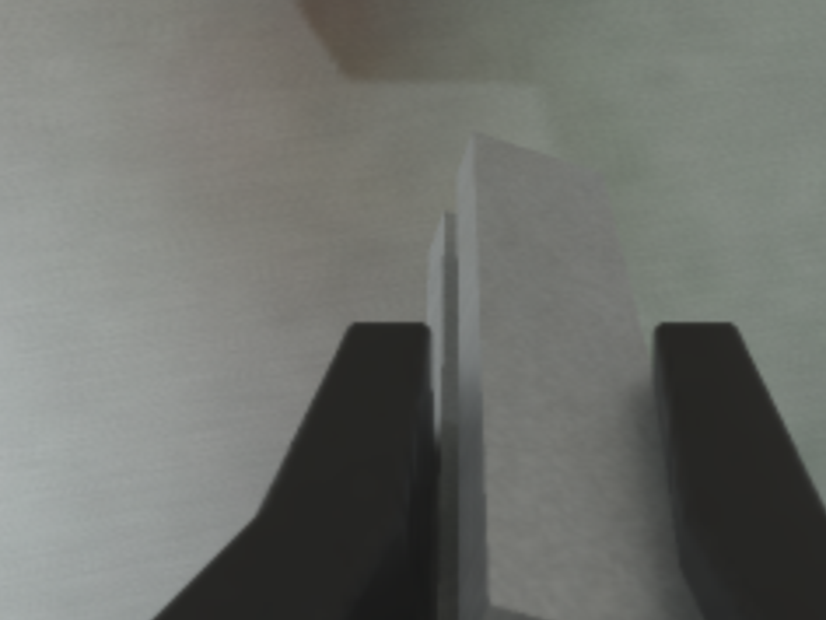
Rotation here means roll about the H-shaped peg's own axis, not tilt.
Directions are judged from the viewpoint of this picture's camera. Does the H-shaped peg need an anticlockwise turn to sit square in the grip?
Yes
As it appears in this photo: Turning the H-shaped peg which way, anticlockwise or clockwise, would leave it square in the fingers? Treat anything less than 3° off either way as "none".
Anticlockwise
